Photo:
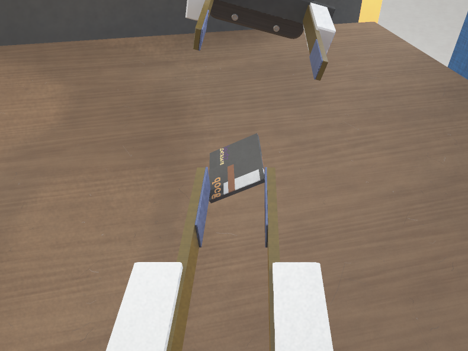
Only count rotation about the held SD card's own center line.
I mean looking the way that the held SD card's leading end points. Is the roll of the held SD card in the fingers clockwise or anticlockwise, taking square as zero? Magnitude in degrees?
Anticlockwise, 23°
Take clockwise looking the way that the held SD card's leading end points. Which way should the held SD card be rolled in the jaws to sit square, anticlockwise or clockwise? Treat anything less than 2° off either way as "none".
Clockwise
